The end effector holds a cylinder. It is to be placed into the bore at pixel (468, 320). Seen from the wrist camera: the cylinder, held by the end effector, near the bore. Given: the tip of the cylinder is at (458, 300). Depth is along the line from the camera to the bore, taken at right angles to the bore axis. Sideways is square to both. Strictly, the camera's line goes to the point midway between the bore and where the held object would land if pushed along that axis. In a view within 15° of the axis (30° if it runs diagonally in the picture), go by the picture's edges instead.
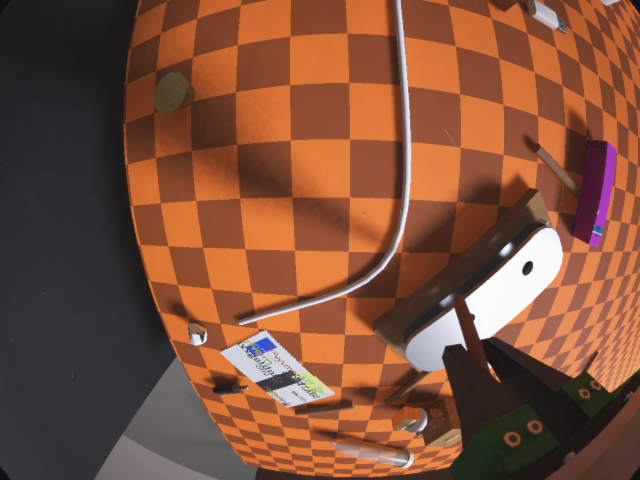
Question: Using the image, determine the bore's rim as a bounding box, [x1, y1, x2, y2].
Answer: [461, 313, 474, 326]

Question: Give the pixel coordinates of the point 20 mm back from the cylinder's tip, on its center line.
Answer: (468, 328)

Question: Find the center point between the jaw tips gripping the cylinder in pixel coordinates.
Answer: (468, 345)

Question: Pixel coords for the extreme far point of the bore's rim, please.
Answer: (470, 324)

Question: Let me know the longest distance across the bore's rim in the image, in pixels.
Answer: 16

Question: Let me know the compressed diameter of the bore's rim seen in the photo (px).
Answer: 10

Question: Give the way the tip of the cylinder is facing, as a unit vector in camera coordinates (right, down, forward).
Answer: [0.20, -0.45, 0.87]

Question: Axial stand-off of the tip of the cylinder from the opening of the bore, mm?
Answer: 3 mm

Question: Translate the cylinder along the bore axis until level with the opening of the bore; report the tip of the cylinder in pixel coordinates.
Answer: (456, 297)

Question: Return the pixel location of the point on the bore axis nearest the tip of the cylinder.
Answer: (470, 323)

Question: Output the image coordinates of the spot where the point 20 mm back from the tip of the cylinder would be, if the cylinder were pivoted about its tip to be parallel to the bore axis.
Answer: (474, 324)

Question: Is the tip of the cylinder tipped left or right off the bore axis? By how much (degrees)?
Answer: 10° right

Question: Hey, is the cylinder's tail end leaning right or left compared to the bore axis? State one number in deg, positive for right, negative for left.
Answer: -10

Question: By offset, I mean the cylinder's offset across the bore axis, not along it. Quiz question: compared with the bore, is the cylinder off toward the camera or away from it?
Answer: Toward it

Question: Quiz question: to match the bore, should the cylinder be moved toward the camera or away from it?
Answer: Away from it
